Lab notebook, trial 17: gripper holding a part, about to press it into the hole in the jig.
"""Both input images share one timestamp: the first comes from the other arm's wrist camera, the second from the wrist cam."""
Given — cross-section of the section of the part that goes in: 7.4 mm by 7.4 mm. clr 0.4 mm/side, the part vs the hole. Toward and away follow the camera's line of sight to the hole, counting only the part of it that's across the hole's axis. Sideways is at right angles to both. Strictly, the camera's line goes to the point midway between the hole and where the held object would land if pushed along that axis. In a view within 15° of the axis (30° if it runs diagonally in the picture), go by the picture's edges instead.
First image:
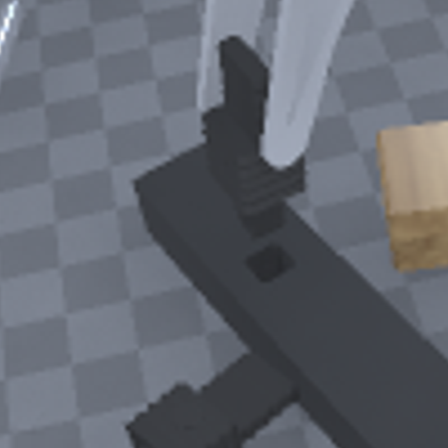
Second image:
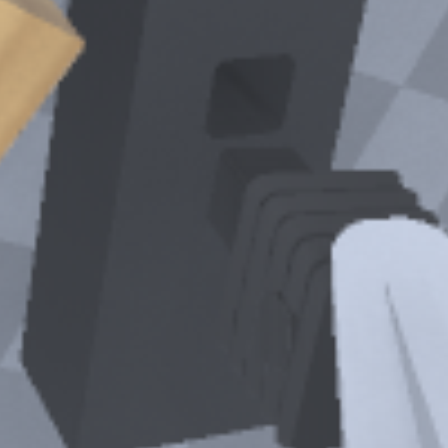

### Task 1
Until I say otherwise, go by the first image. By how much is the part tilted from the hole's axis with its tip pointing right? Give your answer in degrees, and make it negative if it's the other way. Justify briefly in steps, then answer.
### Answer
Tip at x=261, y=222
30 mm back along its center line: x=249, y=108
If it were straight, that would be at x=237, y=108
The difference has a component of 12.6 px right
At about 5.4 px/mm, that's 12.6 / 5.4 = 2.3 mm
Its tail end leans asin(2.3 / 30) = 4° that way, so its tip points left
So: -4
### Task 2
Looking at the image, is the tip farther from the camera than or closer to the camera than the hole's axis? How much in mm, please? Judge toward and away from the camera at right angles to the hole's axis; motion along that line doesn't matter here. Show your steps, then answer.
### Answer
The first image: tip at x=261, y=222, hole at x=270, y=262
The second image: tip at x=249, y=182, hole at x=250, y=96
Let g be the gap along the axis, d the offset away from the first image's camera, and s the offset to the right in the first image
s ≈ 0.1 mm
In the first image it looks 8.2 mm out along the axis: 0.69 g + 0.72 d = 8.2
In the second image it looks -5.0 mm across the axis (right is positive): -0.92 d - 0.4 s = -5.0
Solving: g = 6.3 mm, d = 5.4 mm
So: farther, 5.4 mm
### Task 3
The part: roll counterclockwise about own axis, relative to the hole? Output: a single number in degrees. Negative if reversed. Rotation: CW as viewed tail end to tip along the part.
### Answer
-3
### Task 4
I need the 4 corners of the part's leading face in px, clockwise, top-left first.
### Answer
x=236, y=218, x=268, y=204, x=287, y=226, x=254, y=241
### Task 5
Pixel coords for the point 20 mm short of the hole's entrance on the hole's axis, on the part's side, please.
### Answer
x=254, y=191
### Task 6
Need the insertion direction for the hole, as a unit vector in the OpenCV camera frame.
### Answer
[0.05, 0.78, 0.63]
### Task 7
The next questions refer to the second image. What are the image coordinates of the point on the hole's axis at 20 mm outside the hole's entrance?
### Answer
x=358, y=222
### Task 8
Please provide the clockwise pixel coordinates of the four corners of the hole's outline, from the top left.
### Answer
x=216, y=60, x=297, y=53, x=282, y=131, x=202, y=140
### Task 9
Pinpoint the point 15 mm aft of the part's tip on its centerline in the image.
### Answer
x=321, y=277
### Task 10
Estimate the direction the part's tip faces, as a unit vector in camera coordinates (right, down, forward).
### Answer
[-0.35, -0.38, 0.86]
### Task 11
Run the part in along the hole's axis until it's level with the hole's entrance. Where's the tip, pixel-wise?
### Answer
x=219, y=144
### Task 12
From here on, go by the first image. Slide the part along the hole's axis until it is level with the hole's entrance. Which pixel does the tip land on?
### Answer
x=266, y=243
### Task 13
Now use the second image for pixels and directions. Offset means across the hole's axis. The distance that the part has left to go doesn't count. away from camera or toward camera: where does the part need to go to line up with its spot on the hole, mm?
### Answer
toward camera, 2.1 mm
